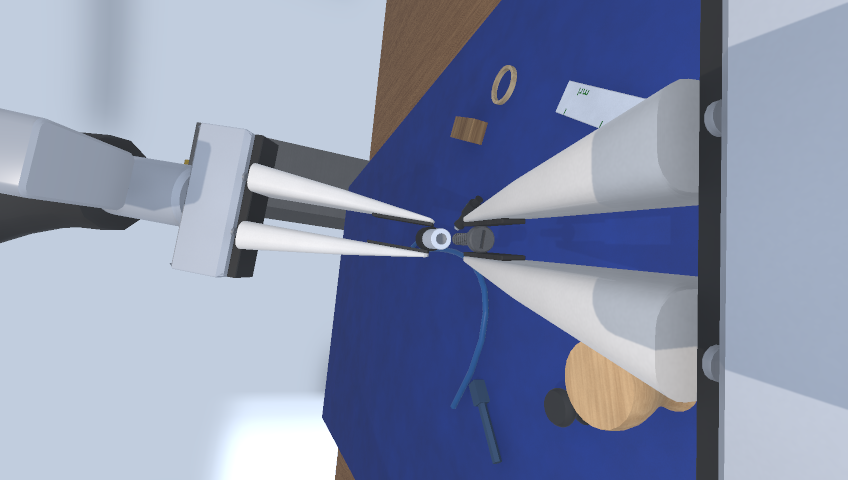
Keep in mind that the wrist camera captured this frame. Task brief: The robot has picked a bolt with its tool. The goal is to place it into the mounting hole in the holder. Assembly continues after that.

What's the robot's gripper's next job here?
It's lined up and straight, so slide it straight in.

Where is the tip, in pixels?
(457, 239)

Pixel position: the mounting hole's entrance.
(441, 238)

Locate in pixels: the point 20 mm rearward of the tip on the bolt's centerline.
(473, 239)

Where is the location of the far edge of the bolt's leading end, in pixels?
(463, 239)

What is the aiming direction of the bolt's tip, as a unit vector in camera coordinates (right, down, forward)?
[-0.26, -0.01, 0.96]

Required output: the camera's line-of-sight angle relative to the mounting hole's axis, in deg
18

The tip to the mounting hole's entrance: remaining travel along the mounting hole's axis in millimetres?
25.9 mm

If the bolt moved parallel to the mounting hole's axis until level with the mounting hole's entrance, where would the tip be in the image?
(441, 238)

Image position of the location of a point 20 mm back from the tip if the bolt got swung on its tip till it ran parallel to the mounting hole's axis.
(473, 239)
